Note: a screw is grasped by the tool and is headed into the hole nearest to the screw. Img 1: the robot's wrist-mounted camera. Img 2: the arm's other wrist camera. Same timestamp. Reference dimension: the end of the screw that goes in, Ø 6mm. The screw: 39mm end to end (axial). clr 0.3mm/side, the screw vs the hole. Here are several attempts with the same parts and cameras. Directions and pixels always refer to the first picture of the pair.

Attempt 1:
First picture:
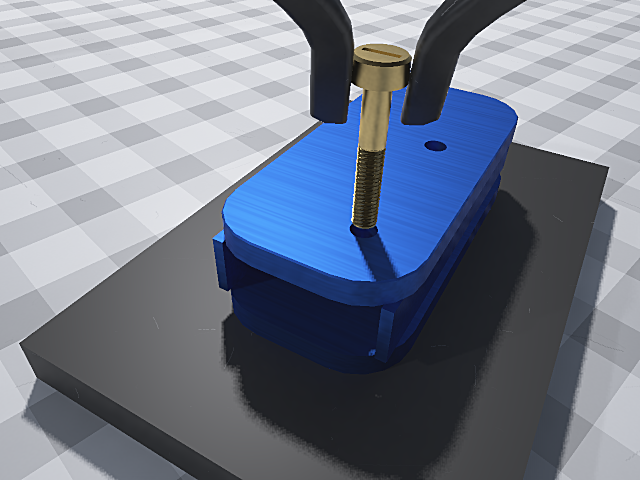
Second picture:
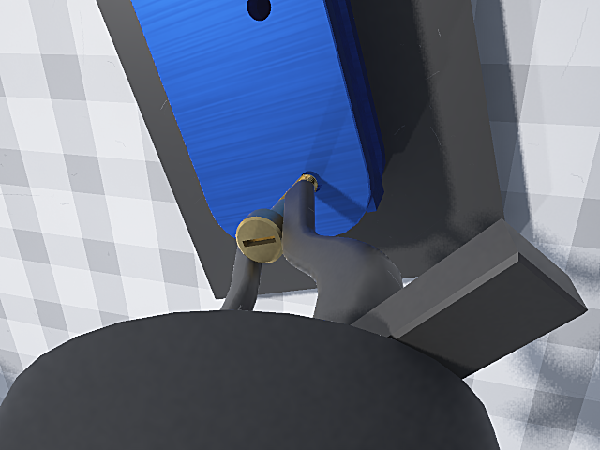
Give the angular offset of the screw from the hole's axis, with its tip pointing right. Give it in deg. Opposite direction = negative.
0

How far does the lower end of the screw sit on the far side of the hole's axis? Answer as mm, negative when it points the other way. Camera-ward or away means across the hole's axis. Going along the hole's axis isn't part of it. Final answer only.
0

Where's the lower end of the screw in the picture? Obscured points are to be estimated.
(364, 222)

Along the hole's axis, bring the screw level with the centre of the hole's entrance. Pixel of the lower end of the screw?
(363, 228)

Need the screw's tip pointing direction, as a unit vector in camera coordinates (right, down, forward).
[-0.04, 0.77, 0.63]

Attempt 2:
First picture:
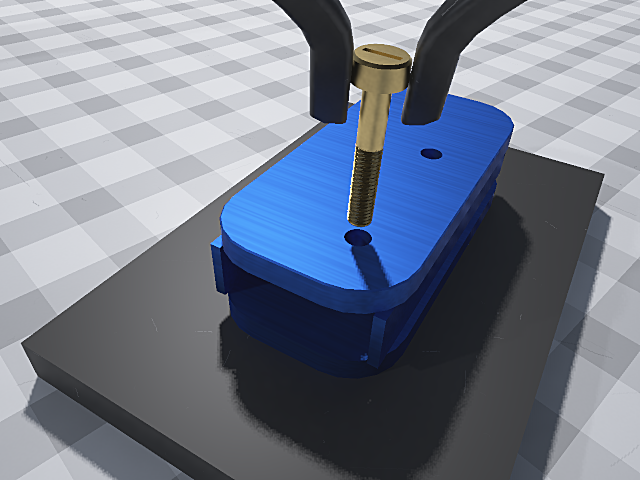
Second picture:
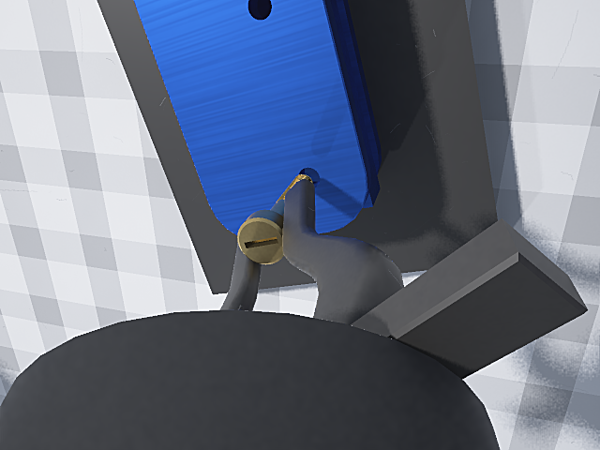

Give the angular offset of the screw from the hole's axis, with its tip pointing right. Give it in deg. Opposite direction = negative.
-2

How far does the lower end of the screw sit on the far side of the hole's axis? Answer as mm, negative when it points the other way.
0

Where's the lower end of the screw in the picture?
(359, 219)

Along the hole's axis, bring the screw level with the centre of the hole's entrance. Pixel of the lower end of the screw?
(357, 237)

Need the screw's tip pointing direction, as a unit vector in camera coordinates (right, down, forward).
[-0.06, 0.75, 0.66]
